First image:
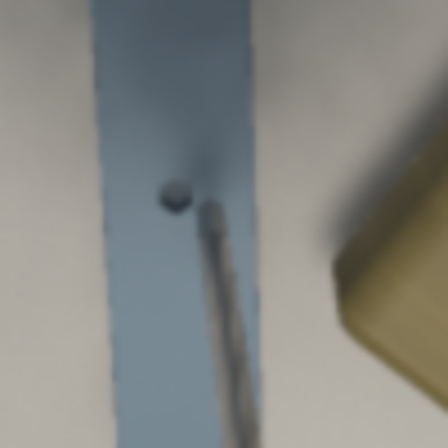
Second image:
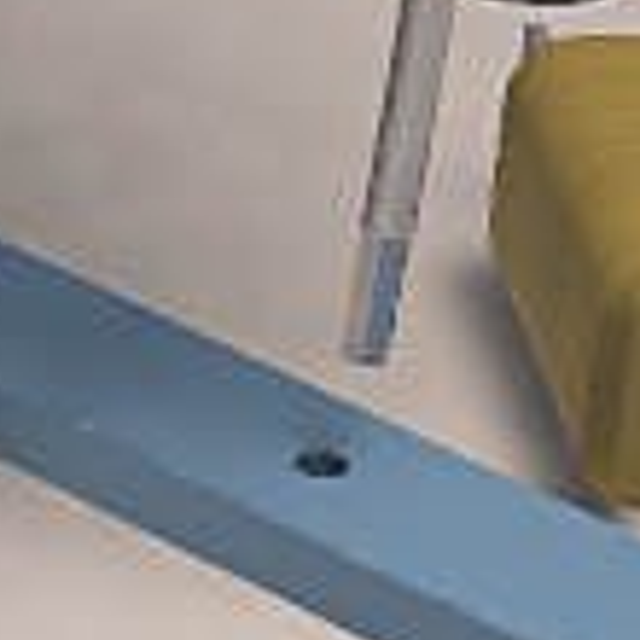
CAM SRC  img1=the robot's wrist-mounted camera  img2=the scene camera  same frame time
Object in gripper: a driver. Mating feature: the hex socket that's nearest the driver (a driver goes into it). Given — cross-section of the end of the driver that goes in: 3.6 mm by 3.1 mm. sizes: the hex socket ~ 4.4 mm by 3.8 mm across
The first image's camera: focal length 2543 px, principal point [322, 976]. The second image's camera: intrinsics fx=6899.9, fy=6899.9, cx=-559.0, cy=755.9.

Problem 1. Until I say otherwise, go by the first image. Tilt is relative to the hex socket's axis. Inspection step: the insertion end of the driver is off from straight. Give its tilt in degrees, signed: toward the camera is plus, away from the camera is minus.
3°
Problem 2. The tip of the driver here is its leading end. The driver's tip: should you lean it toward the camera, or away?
away
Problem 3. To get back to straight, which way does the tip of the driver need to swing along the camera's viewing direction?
Away from the camera
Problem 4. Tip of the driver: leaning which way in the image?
Left
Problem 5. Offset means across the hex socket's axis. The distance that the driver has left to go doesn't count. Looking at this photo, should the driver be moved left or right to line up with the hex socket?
It should be moved left.
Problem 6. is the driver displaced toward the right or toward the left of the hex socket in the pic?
toward the right
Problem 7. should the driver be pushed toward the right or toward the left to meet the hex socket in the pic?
toward the left
